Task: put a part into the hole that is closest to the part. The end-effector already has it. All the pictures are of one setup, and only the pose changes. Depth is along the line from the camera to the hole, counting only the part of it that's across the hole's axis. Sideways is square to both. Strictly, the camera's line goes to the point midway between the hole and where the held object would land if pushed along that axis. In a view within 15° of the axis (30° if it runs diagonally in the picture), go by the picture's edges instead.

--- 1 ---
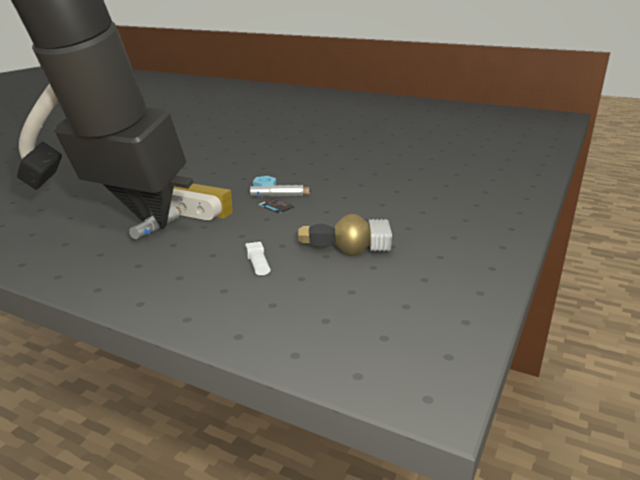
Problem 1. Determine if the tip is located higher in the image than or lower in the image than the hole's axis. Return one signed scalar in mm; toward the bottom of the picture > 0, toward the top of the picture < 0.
1

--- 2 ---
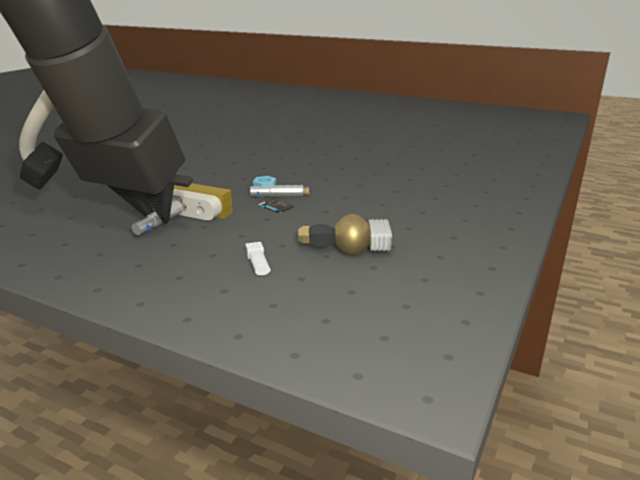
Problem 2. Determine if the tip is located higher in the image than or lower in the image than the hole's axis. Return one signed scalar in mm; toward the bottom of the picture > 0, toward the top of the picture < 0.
-2

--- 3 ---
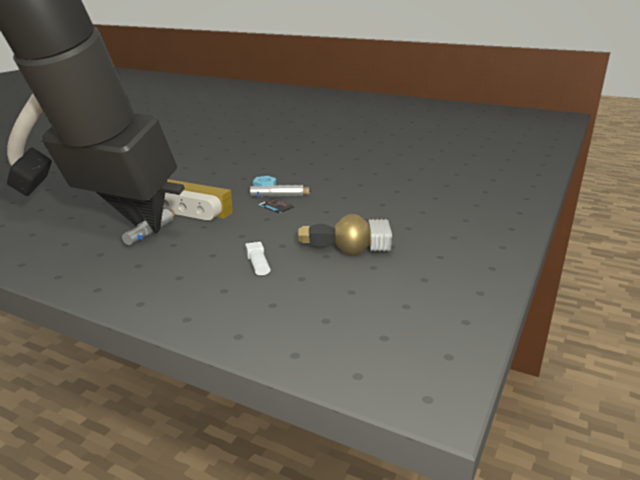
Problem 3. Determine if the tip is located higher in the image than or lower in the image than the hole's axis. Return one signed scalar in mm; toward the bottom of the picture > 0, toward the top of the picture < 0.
0

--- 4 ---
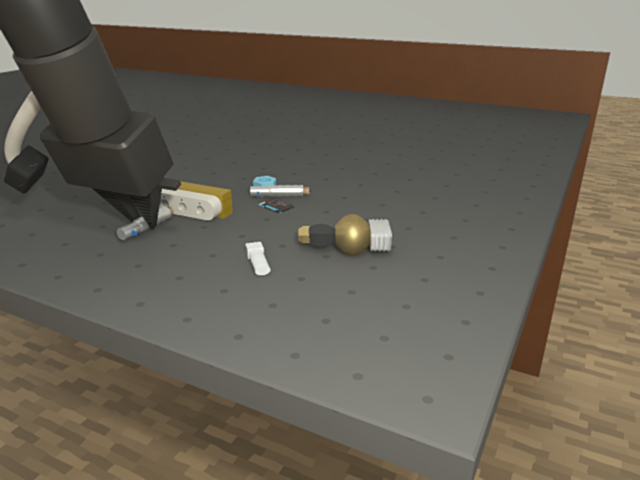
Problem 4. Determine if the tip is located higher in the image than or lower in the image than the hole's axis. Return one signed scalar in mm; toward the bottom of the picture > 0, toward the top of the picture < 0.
-3

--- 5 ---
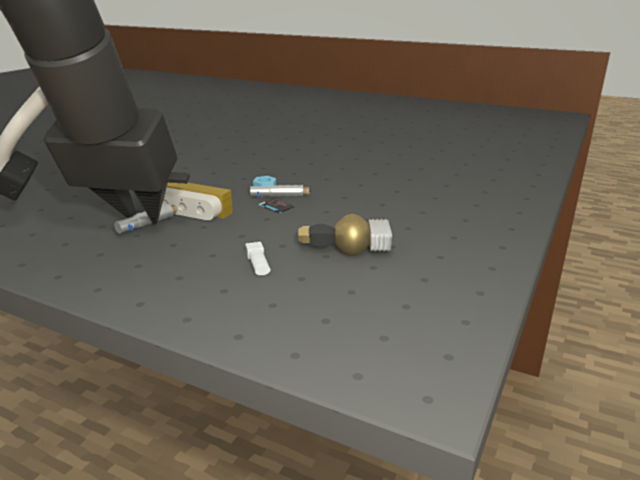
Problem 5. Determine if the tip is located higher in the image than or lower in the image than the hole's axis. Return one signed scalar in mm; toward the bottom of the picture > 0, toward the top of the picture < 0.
-3
